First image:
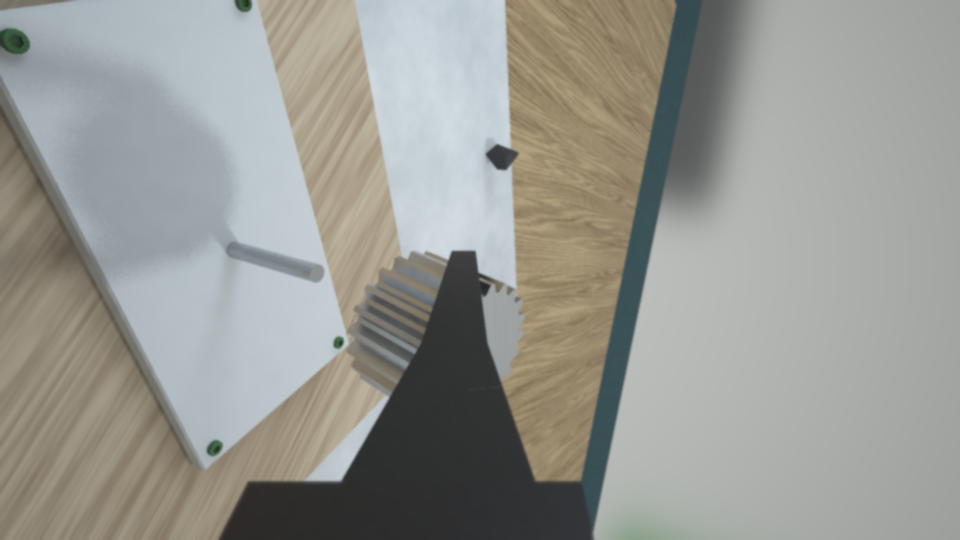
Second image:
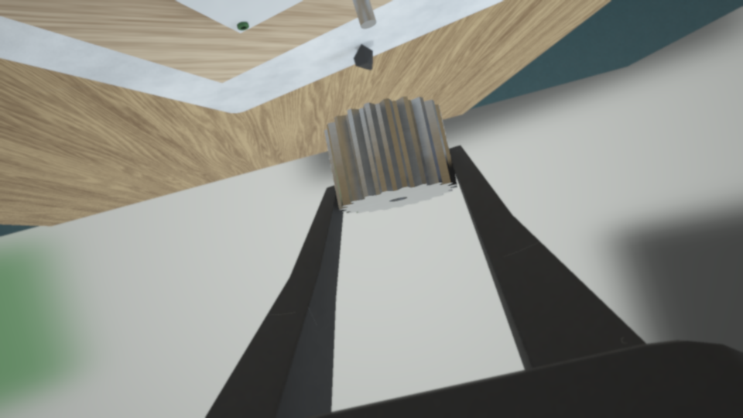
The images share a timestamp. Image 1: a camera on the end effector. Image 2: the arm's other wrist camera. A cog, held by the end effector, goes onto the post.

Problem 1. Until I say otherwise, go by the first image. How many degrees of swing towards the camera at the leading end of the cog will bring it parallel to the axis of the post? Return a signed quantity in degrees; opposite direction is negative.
4
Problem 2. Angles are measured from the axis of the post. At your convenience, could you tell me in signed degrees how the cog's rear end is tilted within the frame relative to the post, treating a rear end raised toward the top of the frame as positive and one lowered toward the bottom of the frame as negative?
-8°
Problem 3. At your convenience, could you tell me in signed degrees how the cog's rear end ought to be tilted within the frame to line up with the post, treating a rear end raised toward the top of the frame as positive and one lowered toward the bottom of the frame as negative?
+8°
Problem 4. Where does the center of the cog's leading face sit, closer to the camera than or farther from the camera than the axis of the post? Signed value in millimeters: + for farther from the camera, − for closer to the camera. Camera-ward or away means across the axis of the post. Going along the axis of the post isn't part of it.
1.9
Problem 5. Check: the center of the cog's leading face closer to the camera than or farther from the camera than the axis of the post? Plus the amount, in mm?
farther, 1.9 mm
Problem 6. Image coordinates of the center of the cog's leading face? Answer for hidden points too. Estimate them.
[403, 318]
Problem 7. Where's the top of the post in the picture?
[317, 273]
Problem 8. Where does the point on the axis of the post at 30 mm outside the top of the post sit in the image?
[405, 298]
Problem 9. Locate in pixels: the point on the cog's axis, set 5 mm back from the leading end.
[418, 325]
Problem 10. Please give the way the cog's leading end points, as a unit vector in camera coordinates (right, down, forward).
[-0.78, -0.31, 0.55]
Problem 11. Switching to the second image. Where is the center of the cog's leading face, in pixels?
[382, 122]
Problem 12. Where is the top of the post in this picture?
[368, 24]
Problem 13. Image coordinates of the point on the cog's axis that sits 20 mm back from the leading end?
[395, 186]
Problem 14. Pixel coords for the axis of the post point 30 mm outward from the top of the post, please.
[397, 118]
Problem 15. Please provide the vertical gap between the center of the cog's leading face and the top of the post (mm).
29.8 mm
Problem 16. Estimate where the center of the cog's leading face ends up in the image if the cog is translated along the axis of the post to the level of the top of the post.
[353, 29]
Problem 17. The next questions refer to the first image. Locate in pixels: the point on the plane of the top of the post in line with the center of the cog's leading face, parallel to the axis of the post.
[316, 291]
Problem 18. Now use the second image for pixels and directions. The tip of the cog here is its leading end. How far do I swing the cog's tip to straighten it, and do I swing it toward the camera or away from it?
8°, toward the camera
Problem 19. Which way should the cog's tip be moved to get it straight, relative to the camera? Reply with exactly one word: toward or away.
toward
